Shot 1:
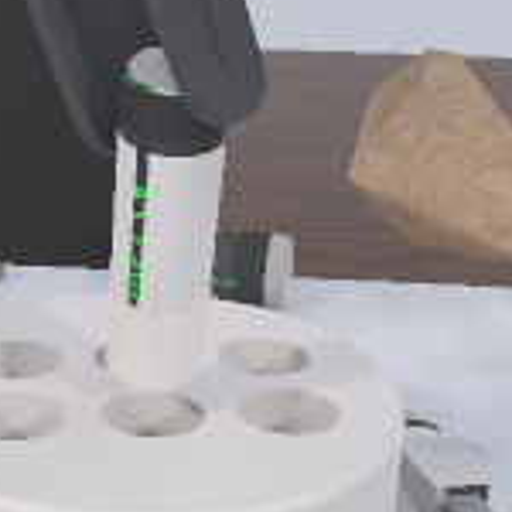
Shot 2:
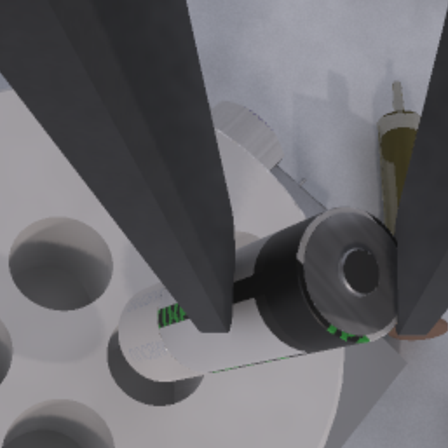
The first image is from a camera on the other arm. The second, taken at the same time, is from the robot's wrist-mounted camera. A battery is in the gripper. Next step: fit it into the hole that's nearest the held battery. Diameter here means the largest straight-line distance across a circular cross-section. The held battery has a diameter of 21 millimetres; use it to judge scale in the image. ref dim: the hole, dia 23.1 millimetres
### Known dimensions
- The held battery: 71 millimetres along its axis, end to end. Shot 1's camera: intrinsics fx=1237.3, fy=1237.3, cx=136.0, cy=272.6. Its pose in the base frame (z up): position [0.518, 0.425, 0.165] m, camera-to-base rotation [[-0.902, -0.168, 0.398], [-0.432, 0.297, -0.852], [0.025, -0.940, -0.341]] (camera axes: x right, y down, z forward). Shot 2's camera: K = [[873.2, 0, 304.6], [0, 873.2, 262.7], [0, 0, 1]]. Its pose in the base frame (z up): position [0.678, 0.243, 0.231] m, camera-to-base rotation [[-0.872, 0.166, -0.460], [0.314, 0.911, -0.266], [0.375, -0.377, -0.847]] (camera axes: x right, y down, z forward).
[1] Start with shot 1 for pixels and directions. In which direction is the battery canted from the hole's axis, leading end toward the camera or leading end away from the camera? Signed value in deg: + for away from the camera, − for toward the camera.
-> 14

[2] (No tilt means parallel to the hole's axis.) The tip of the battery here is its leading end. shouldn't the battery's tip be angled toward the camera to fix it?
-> yes

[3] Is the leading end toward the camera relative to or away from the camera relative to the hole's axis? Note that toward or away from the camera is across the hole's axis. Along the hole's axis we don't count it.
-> away

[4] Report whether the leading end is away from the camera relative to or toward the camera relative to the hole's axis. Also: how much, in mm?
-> away, 2.2 mm

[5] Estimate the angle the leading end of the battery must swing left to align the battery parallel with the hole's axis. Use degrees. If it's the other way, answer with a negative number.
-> -2

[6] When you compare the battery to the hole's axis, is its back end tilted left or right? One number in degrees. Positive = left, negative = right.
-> -2
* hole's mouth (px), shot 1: [153, 413]
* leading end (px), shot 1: [154, 360]
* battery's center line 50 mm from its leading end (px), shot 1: [170, 161]
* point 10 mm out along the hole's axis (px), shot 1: [154, 372]
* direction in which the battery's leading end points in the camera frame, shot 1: [-0.06, 0.82, 0.56]
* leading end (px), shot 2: [163, 333]
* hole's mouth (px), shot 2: [158, 356]
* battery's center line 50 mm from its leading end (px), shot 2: [286, 295]
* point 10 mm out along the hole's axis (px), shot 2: [168, 343]
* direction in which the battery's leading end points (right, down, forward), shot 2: [-0.55, 0.19, 0.81]
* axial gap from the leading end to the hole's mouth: 11.8 mm
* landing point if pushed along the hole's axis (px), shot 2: [151, 349]
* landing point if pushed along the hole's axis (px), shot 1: [152, 408]

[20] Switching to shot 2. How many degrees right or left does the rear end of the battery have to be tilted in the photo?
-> 12° left.

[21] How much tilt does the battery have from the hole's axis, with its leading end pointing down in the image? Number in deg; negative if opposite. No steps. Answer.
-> -9
